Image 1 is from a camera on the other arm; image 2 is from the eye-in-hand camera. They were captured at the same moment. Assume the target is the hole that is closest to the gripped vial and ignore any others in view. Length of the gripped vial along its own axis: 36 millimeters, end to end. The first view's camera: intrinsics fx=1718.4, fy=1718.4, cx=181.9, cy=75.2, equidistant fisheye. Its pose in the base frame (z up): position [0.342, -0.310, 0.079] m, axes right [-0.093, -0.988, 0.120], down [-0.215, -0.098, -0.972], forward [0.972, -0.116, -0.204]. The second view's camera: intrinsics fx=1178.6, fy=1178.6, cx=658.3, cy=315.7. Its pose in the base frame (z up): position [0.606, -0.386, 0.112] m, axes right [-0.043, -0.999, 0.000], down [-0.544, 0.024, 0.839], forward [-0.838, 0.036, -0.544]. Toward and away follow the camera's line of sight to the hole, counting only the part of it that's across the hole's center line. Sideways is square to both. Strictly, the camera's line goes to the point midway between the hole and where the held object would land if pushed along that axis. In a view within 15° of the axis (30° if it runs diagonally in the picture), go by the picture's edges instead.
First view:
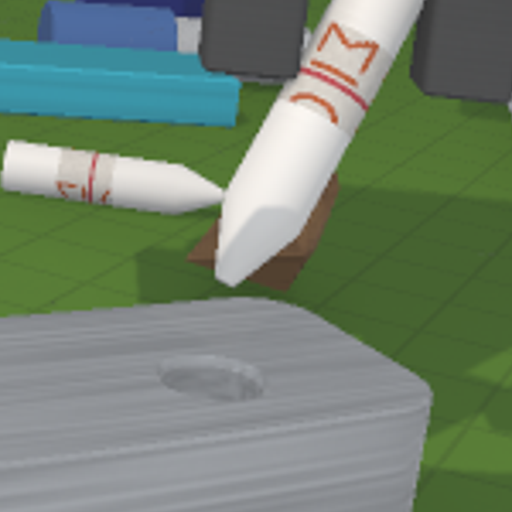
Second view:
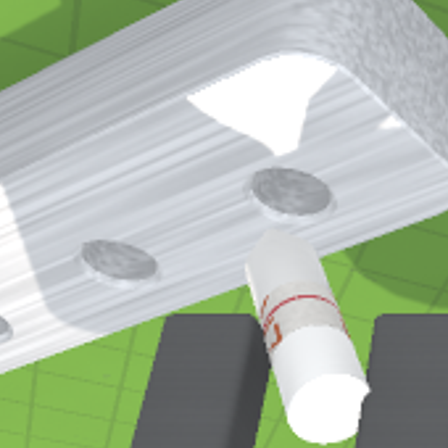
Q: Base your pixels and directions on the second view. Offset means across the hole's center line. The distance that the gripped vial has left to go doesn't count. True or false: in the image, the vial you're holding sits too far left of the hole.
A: True
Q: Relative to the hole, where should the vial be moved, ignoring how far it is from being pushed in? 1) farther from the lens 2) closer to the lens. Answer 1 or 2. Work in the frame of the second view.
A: 1
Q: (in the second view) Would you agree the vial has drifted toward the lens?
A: Yes
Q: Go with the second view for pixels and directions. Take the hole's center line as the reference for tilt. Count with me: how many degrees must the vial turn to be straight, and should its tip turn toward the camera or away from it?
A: 29 degrees, toward the camera.
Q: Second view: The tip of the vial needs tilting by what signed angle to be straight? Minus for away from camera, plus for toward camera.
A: +29°
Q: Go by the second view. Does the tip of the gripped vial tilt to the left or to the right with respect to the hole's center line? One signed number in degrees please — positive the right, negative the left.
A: -14
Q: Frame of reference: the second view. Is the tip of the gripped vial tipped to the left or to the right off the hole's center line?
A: Left
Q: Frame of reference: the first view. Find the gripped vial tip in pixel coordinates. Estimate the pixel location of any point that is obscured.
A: (223, 282)
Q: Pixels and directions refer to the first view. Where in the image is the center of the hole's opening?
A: (213, 377)
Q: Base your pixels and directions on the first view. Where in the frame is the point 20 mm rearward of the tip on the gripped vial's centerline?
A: (322, 103)
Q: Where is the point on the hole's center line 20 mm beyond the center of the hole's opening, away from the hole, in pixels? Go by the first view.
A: (240, 175)
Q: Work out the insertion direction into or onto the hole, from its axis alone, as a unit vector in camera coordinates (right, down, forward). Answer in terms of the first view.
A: [-0.12, 0.97, 0.20]
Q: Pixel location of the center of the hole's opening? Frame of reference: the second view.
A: (290, 197)
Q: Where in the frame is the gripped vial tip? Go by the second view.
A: (272, 236)
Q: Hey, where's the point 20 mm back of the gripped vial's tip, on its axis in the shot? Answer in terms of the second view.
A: (302, 323)
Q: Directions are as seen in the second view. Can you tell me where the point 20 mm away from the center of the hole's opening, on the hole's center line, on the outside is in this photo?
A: (261, 331)
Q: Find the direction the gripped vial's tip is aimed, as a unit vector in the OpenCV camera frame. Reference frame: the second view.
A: [-0.41, -0.52, 0.75]
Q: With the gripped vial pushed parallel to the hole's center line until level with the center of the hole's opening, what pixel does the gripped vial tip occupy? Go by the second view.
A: (284, 180)
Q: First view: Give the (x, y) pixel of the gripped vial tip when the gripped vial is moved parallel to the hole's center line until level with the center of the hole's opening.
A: (212, 364)
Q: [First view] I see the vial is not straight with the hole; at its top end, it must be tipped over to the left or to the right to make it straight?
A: It must be tipped to the left.
